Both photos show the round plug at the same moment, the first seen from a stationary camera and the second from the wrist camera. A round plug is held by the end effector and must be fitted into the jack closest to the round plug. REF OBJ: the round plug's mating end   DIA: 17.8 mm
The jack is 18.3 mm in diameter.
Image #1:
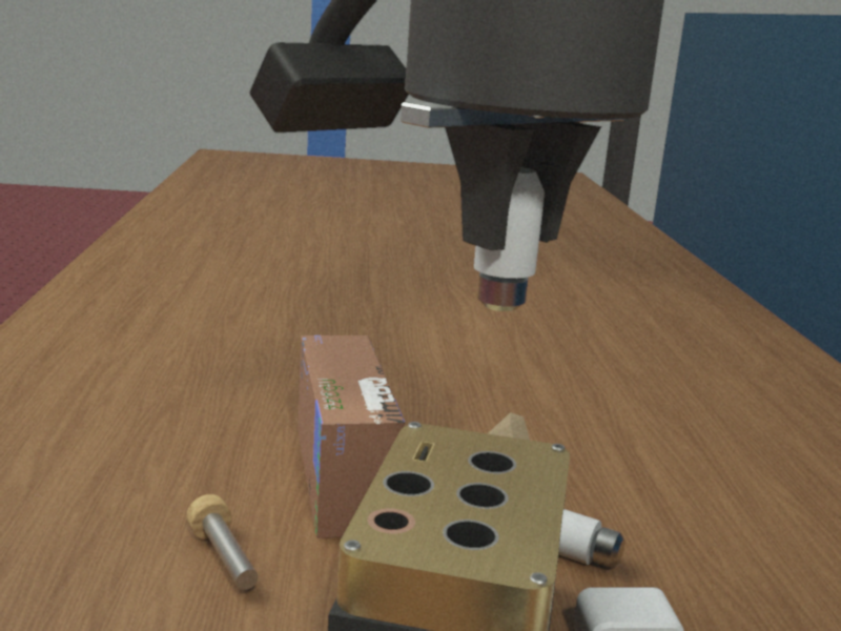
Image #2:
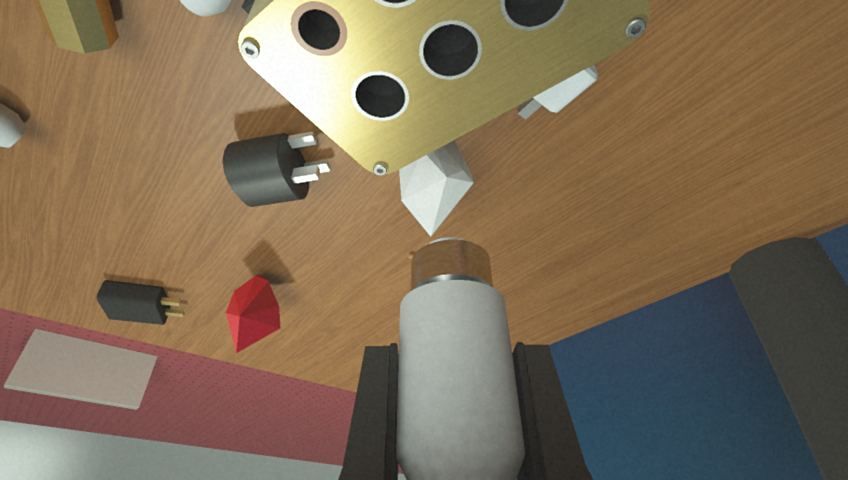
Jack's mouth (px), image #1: (482, 495)
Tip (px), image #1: (500, 306)
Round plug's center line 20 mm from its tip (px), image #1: (506, 253)
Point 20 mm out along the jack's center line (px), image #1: (487, 450)
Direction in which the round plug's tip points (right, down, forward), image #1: [-0.07, 0.95, 0.32]
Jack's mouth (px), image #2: (450, 51)
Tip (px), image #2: (449, 253)
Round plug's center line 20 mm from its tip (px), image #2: (453, 334)
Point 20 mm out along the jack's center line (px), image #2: (453, 87)
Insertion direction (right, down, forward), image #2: [-0.01, -0.81, 0.59]
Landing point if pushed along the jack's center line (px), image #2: (440, 57)
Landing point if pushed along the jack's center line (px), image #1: (480, 500)
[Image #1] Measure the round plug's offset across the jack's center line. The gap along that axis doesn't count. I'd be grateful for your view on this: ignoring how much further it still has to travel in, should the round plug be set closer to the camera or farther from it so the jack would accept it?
farther
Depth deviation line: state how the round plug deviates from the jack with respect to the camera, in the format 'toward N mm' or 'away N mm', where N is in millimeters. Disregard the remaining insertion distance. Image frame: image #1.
toward 4.0 mm
